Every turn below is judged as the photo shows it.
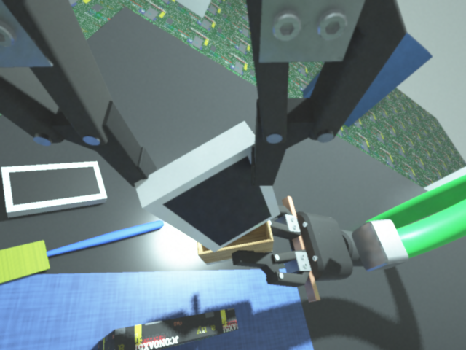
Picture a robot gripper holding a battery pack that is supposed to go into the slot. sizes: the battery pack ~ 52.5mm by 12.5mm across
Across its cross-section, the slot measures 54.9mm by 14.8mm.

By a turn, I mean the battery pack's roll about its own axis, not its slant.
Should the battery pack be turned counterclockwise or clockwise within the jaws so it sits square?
clockwise
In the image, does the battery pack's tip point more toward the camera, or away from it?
away
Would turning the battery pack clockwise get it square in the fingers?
yes
